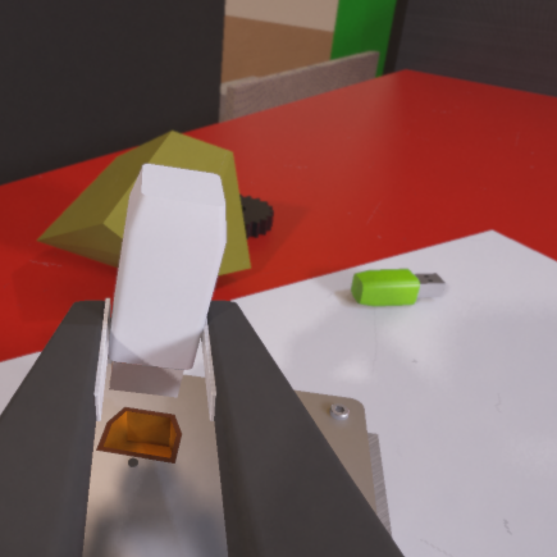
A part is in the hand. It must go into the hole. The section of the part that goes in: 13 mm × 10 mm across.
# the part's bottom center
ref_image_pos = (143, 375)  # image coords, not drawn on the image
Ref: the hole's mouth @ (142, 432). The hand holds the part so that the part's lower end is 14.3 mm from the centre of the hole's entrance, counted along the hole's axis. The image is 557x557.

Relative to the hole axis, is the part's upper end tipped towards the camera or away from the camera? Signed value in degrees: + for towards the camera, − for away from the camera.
3.1
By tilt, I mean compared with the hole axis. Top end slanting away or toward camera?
toward
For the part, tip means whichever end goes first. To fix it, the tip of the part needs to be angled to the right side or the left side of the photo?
It needs to be angled to the right side.
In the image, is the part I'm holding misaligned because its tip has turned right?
No
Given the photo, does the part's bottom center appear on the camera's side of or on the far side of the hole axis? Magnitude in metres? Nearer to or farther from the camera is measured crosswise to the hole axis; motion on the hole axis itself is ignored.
0.0012 m to the far side
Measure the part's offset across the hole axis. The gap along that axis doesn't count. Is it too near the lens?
No
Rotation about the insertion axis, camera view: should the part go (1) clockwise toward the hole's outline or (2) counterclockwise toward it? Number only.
1
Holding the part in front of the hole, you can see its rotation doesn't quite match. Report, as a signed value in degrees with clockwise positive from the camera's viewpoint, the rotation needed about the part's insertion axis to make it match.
+12.1 degrees
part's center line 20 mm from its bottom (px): (160, 294)
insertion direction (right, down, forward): [0.00, 0.86, 0.52]
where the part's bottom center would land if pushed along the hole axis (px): (144, 428)
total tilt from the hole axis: 9.5°
